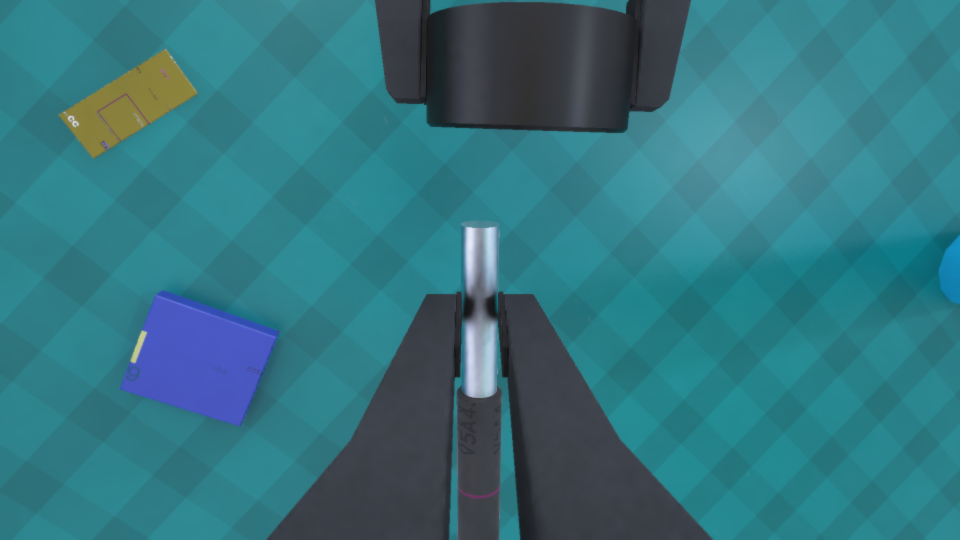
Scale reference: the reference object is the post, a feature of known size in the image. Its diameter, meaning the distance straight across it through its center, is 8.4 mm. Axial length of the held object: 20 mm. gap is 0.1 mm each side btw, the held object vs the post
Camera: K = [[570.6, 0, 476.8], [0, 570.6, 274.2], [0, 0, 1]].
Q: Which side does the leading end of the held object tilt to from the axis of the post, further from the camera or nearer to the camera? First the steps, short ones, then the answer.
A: Leading end at [525, 129]
20 mm back along its center line: [531, 24]
If it were straight, that would be at [528, 24]
The difference has a component of 0.5 px further from the camera
At about 0.76 px/mm, that's 0.5 / 0.76 = 0.7 mm
Its rear end leans asin(0.7 / 20) = 2° that way, so its leading end points nearer to the camera
So: nearer

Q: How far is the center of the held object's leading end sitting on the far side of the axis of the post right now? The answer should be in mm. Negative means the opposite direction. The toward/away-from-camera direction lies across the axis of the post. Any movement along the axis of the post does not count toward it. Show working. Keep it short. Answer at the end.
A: Leading end at [525, 129], post at [480, 224]
Gap along the axis ≈ 20.2 mm
Pushed straight on, it lands at [523, 226]
Its miss has a component of 1.8 px nearer to the camera
Scale that way ≈ 0.9 px/mm
Offset = 1.8 / 0.9 = 2.0 mm
So: -2.0

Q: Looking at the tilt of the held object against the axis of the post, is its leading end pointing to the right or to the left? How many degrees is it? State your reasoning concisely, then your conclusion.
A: Leading end at [525, 129]
20 mm back along its center line: [531, 24]
If it were straight, that would be at [528, 24]
The difference has a component of 2.8 px to the right
At about 5.12 px/mm, that's 2.8 / 5.12 = 0.5 mm
Its rear end leans asin(0.5 / 20) = 1° that way, so its leading end points to the left
So: 1° left

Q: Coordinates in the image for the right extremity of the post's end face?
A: [499, 224]

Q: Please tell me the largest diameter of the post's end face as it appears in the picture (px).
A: 38

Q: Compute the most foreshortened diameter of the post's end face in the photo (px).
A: 8

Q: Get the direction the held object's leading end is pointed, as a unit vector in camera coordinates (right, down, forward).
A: [-0.03, 0.97, 0.25]
